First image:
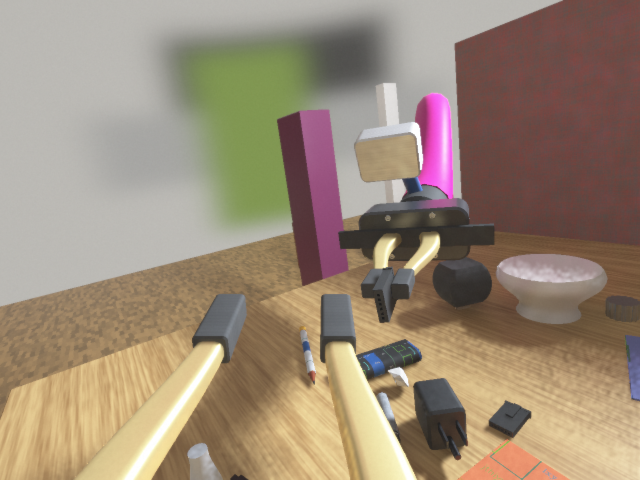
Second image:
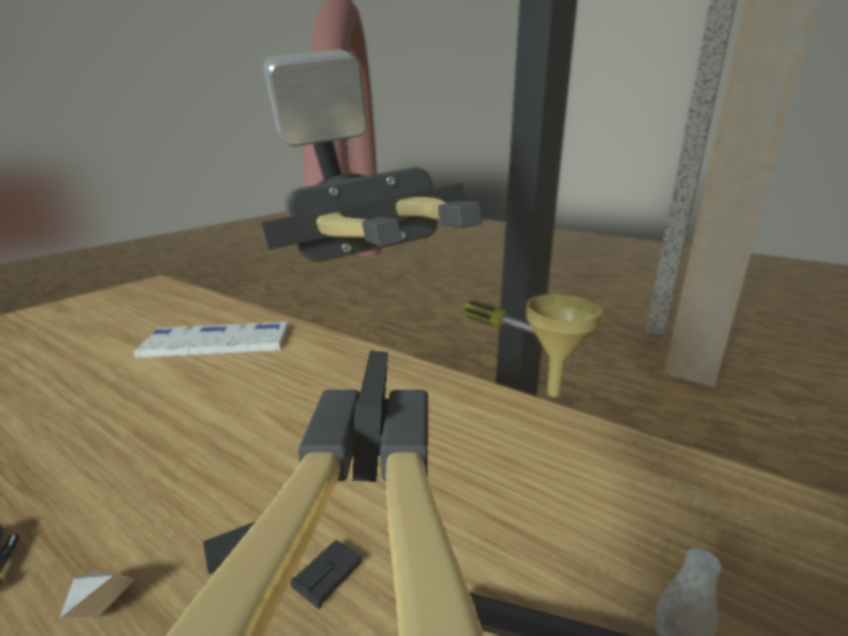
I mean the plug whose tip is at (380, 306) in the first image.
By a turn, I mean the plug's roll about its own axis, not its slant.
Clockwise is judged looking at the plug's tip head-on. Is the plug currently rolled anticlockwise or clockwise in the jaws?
anticlockwise
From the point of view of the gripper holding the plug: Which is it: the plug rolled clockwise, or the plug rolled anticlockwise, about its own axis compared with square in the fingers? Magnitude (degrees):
clockwise, 5.2 degrees
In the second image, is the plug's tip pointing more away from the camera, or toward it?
away
